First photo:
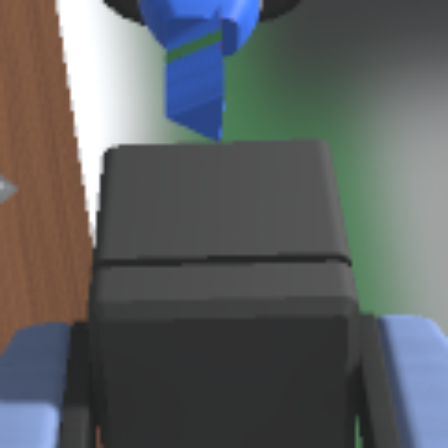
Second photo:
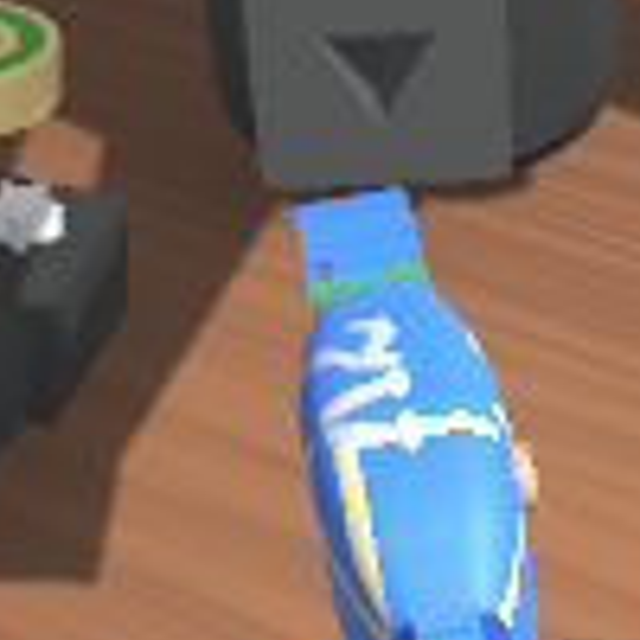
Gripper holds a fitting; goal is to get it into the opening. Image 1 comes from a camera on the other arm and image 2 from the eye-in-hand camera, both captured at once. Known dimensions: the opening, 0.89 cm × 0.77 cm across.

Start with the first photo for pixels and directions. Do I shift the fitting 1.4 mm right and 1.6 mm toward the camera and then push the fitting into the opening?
No. Swing the fitting's back end 8° away from the camera, pivoting on its tip. Roll it 5° clockwise, as seen from its back end. Then make that move, and guide it straight in.
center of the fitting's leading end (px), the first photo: [203, 119]
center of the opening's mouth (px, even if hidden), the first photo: [218, 226]
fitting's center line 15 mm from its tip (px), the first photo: [201, 44]
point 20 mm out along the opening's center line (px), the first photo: [214, 120]
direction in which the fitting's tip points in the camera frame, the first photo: [-0.03, 0.61, -0.79]
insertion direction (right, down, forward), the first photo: [-0.04, 0.49, -0.87]
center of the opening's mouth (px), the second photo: [378, 65]
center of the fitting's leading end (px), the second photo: [353, 222]
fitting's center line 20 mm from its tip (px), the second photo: [387, 377]
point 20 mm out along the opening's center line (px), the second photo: [374, 187]
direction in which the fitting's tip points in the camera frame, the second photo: [-0.10, -0.47, 0.88]
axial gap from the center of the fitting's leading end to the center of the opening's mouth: 22.6 mm
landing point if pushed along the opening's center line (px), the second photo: [360, 81]
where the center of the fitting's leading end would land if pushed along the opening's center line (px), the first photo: [206, 238]
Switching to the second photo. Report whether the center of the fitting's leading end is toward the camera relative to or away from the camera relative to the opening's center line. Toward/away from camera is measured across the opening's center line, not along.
away
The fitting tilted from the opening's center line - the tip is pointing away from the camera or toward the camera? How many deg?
away, 1°
